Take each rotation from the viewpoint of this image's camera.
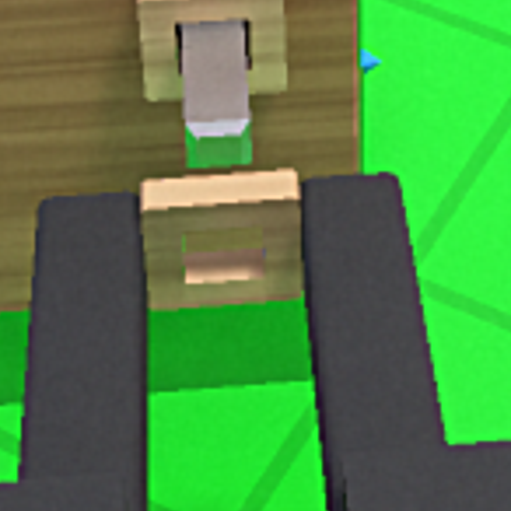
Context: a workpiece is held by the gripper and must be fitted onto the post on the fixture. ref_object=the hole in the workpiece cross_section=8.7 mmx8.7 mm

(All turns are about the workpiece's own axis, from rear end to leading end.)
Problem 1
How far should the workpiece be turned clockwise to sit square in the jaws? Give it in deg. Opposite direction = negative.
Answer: 0
